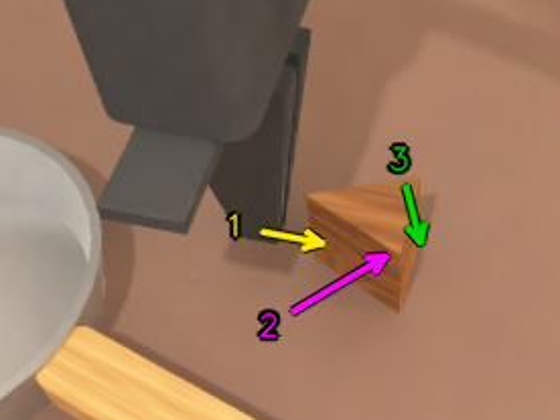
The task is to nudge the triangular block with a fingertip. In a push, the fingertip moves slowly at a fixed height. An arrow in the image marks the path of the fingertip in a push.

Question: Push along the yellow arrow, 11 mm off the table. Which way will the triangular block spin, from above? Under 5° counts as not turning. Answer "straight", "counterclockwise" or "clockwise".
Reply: straight
